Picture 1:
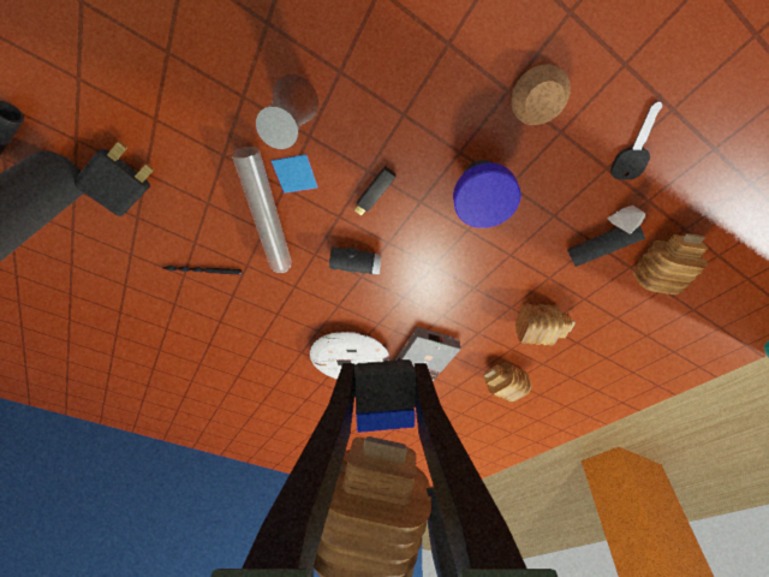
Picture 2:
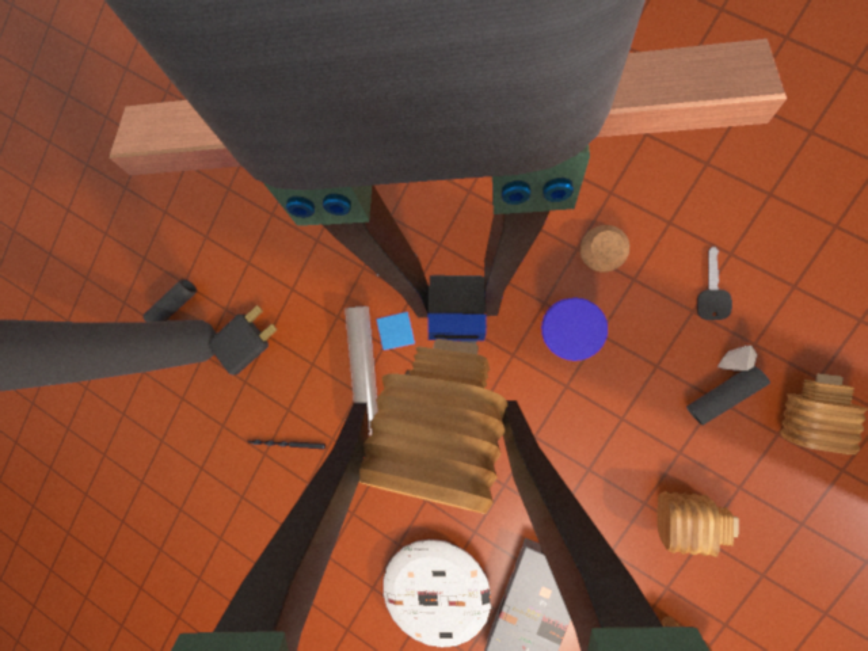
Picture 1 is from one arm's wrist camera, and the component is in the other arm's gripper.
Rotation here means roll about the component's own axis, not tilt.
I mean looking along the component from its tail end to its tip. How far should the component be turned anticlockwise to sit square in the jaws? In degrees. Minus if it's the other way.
-11.8
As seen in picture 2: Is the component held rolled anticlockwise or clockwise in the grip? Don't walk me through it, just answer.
anticlockwise
